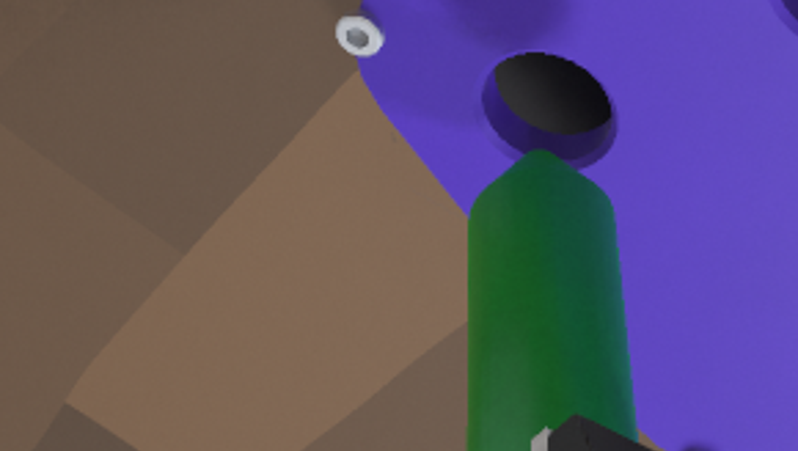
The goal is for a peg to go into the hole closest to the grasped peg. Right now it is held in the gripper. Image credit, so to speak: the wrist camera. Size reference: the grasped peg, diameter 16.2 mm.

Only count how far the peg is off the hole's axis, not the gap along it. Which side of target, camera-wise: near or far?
Near.
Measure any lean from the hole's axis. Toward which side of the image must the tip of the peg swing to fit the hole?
Right
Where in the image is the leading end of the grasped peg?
(538, 162)
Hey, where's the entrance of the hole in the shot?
(544, 112)
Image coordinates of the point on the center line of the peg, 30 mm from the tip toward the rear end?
(548, 365)
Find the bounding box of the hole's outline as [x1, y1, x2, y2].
[479, 56, 610, 166]
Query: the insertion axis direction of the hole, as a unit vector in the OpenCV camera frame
[0.26, -0.55, 0.79]
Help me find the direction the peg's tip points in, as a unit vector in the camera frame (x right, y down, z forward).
[-0.02, -0.61, 0.79]
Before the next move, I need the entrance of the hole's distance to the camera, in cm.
18.3 cm
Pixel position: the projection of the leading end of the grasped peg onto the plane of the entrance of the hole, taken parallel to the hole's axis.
(561, 108)
